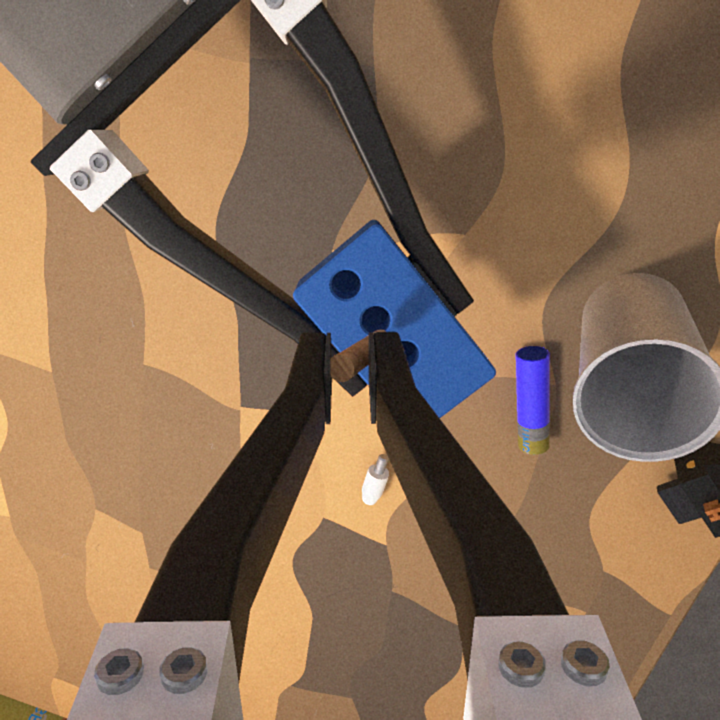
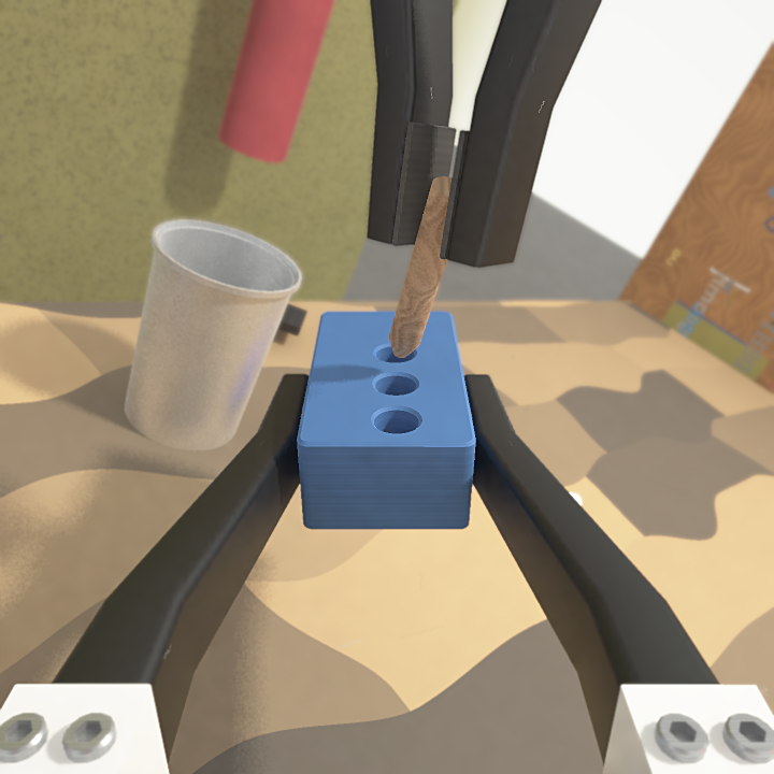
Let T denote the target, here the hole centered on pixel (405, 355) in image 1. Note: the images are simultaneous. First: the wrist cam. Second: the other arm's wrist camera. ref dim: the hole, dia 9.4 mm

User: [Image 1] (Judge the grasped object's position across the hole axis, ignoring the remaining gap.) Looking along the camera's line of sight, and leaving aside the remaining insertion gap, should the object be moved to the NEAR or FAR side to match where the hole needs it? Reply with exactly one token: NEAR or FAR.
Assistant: FAR

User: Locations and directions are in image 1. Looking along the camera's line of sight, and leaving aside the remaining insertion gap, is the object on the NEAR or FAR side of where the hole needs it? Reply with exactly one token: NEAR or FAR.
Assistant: NEAR

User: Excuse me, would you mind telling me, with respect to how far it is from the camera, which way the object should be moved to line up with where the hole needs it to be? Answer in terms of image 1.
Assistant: Farther from the camera

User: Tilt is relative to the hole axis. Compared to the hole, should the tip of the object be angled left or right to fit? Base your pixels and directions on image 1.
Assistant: Left.

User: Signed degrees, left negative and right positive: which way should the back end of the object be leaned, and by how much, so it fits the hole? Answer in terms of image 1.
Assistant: +17°

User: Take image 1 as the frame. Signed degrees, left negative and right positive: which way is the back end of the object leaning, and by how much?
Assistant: -17°

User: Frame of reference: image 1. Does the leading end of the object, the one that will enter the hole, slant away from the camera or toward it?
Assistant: away

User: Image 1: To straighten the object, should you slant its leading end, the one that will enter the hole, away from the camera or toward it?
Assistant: toward

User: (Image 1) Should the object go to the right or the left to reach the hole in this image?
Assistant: The right
